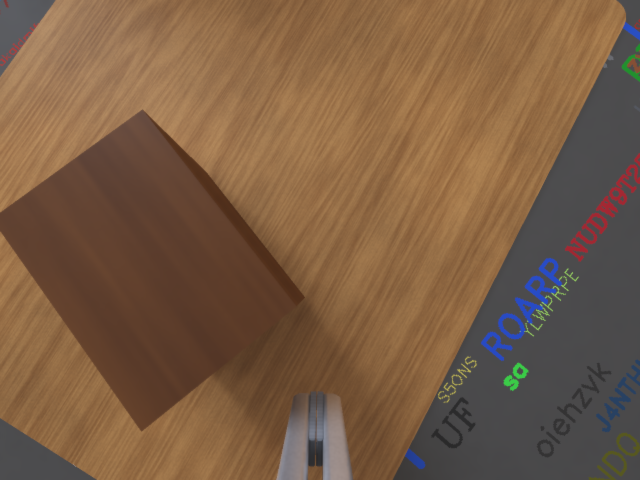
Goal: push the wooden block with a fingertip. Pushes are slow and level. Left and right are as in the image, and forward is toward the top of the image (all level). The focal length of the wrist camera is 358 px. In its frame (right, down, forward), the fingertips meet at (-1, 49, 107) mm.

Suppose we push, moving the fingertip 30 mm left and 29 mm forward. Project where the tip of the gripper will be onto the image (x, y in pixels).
(220, 304)

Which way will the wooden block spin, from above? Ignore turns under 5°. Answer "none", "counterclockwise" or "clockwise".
none

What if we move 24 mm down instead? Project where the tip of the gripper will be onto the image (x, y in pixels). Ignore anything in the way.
(317, 382)
